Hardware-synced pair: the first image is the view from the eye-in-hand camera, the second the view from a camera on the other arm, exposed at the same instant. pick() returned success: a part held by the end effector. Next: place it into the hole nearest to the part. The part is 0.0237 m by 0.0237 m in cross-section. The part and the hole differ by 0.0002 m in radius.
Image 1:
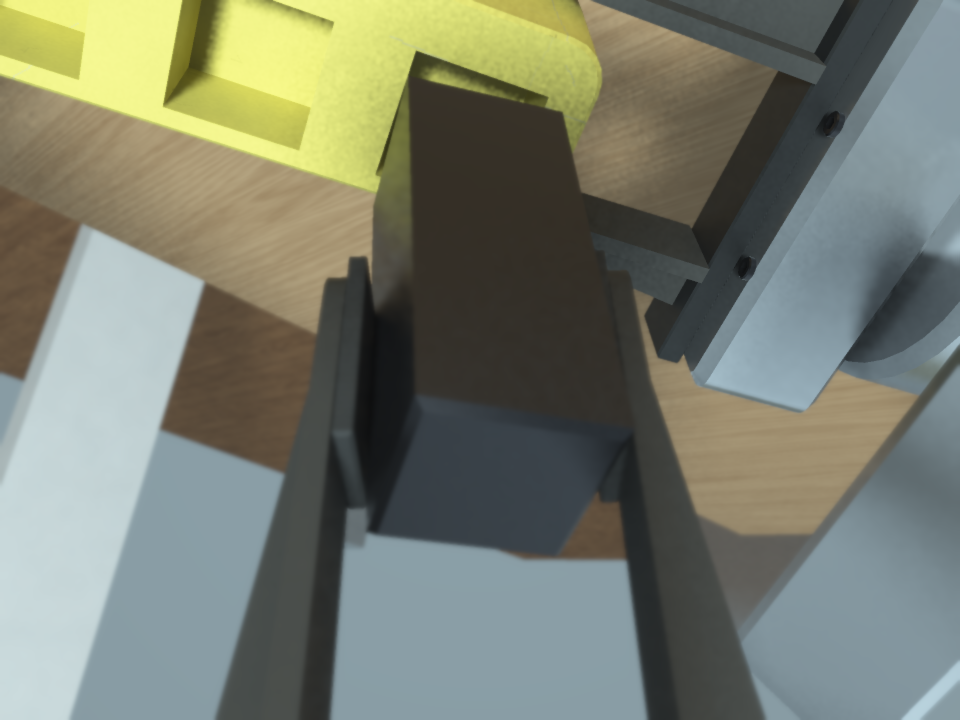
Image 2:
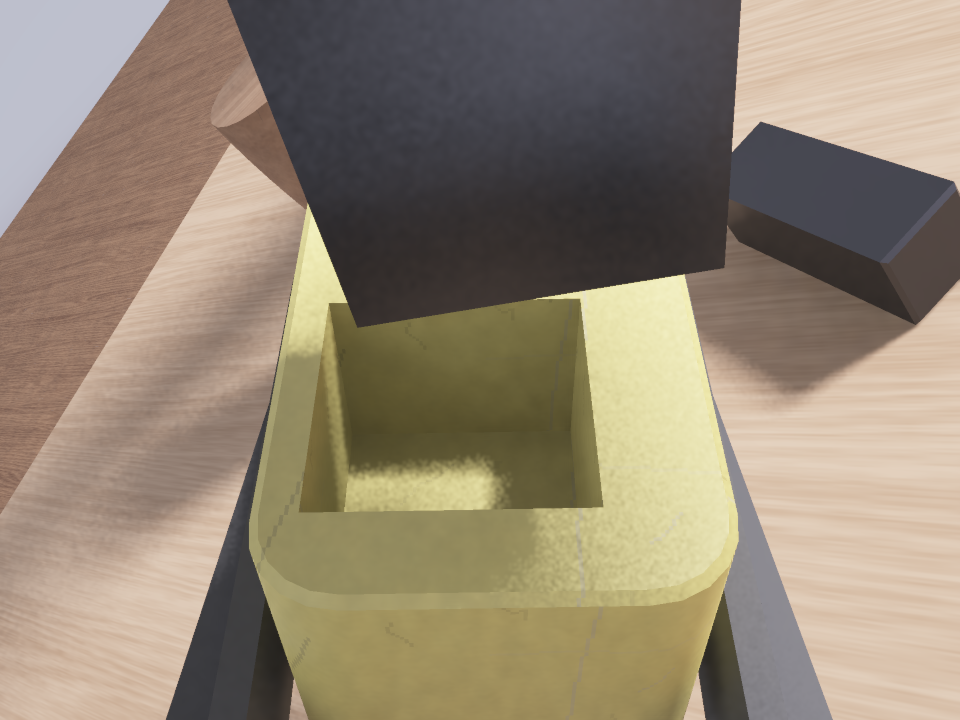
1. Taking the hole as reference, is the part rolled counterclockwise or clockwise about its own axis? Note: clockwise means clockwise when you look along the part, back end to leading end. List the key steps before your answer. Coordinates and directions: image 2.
Across its leading end, its midline runs from x=374, y=210 to x=670, y=160
Matched to the hole, that would run from x=374, y=204 to x=671, y=166
So it's rolled about 4° counterclockwise
Final answer: Counterclockwise
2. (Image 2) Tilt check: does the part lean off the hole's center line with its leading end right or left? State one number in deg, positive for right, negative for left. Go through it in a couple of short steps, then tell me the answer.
Leading end at x=520, y=185
10 mm back along its center line: x=502, y=70
If it were straight, that would be at x=522, y=59
The difference has a component of 20.8 px left
At about 15.52 px/mm, that's 20.8 / 15.52 = 1.3 mm
Its back end leans asin(1.3 / 10) = 7° that way, so its leading end points right
Final answer: 7
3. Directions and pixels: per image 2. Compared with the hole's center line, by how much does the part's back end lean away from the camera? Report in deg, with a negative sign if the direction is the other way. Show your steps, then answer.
If it were straight, the part would be seen about 53° from end-on
It's seen about 48° from end-on
Its back end leans 53 - 48 = 5° toward the camera, so its leading end points away from the camera
Final answer: -5
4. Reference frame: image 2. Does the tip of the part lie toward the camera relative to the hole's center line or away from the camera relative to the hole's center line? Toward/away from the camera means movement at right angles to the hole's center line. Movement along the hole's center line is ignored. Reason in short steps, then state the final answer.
Image 2: leading end at x=520, y=185, hole at x=452, y=395
Image 1: leading end at x=464, y=156, hole at x=460, y=136
Let g be the gap along the axis, d the offset away from image 2's camera, and s the offset to the right in image 2
s ≈ 5.8 mm
In image 2 it looks 14.8 mm out along the axis: 0.66 g + 0.75 d - 0.04 s = 14.8
In image 1 it looks 0.7 mm across the axis (right is positive): -0.95 d + 0.32 s = 0.7
Solving: g = 21.4 mm, d = 1.2 mm
Final answer: Away
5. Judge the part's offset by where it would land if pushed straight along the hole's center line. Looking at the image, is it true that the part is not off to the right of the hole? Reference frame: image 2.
No
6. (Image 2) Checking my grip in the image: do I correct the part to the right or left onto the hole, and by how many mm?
Left, 5.8 mm
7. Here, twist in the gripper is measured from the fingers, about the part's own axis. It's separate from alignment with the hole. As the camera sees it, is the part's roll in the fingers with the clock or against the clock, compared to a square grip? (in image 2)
with the clock
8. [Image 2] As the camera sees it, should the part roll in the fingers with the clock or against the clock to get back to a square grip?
against the clock
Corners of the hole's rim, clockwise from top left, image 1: x=415, y=50, x=549, y=97, x=499, y=214, x=375, y=175
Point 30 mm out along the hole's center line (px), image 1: x=459, y=216
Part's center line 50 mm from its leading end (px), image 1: x=486, y=392
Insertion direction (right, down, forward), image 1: [-0.02, -0.59, 0.81]
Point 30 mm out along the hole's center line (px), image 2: x=434, y=90
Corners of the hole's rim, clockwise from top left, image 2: x=328, y=303, x=580, y=298, x=603, y=507, x=298, y=512
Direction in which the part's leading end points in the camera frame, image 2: [0.15, 0.60, 0.78]
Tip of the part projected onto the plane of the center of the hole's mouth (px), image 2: x=518, y=383
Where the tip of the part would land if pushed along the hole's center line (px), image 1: x=464, y=105
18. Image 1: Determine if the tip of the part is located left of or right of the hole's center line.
Right
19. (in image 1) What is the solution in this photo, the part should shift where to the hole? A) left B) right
A
